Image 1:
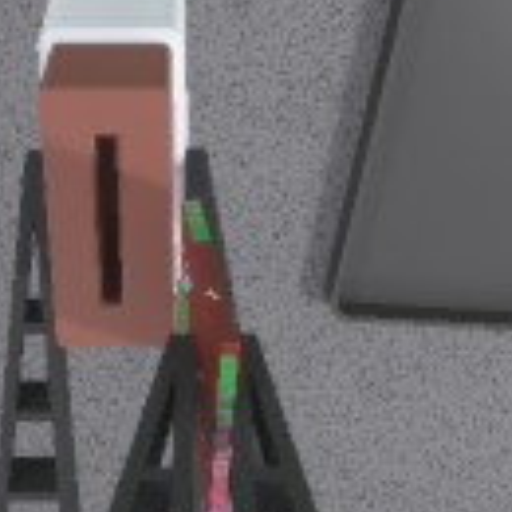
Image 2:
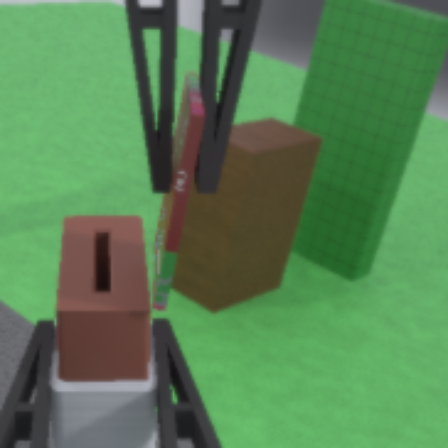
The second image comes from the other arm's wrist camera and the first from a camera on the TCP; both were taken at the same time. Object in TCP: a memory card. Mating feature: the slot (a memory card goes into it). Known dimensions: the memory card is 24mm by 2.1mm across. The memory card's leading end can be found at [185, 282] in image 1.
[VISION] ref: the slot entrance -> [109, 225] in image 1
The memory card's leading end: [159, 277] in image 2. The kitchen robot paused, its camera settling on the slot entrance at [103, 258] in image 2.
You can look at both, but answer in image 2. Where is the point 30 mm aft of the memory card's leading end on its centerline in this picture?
[192, 104]

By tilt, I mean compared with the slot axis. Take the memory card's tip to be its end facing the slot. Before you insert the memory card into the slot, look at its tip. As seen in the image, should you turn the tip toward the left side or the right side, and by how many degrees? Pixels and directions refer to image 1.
The right side, 8 degrees

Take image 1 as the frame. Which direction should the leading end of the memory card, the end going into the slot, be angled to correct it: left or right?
right

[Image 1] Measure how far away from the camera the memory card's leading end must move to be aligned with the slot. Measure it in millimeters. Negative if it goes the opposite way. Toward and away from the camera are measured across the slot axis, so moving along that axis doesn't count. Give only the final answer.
-7

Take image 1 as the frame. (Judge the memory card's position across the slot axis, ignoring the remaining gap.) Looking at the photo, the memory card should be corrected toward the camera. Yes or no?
Yes

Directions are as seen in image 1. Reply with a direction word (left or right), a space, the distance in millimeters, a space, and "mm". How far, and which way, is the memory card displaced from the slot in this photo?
right 10 mm

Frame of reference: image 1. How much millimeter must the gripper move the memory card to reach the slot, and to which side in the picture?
10 mm to the left

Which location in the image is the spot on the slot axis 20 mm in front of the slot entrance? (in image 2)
[102, 151]

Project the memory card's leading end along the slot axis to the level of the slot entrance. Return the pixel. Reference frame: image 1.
[185, 279]

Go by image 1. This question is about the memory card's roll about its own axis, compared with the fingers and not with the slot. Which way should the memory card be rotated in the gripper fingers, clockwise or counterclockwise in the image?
Counterclockwise

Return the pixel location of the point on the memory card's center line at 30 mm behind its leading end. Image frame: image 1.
[220, 423]

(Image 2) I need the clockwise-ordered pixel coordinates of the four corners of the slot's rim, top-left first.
[96, 229], [109, 229], [110, 291], [95, 291]

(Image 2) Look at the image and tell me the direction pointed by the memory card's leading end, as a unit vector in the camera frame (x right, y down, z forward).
[-0.14, 0.85, 0.51]

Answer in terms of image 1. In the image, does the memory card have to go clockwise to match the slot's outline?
No.

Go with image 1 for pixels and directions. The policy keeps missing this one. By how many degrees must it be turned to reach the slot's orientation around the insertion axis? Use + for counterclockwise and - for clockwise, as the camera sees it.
3°

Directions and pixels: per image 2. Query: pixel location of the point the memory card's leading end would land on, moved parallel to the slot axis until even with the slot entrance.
[159, 279]

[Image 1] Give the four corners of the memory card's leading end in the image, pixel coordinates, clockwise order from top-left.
[182, 199], [199, 198], [189, 358], [173, 359]

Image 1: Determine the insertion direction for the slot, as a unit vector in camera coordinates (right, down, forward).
[0.01, -0.56, 0.83]

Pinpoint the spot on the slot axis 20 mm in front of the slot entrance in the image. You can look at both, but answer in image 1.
[98, 314]

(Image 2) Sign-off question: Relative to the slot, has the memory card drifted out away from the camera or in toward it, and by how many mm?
In toward the camera, 8 mm

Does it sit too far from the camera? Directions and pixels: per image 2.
No.

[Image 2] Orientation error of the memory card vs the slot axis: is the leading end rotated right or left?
left

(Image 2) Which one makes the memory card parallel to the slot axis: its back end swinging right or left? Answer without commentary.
left
